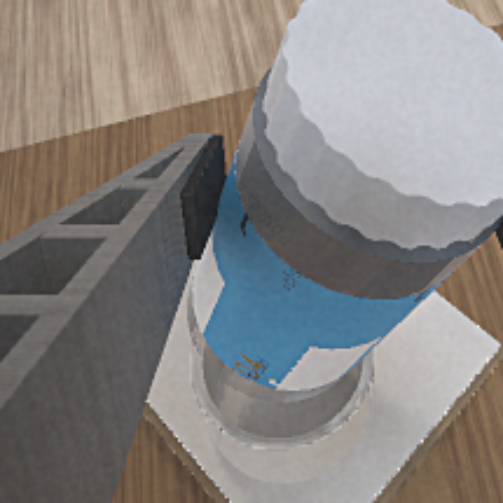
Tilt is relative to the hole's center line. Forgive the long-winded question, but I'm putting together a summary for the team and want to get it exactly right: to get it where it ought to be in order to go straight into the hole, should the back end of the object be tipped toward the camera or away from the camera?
Away

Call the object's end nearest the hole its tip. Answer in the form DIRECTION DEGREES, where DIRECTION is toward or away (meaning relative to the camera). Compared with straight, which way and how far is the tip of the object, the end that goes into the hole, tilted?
away 6

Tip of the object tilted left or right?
Left

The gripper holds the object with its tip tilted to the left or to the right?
The tip is tilted to the left.

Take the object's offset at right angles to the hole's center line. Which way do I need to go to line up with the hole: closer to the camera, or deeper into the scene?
Deeper into the scene.
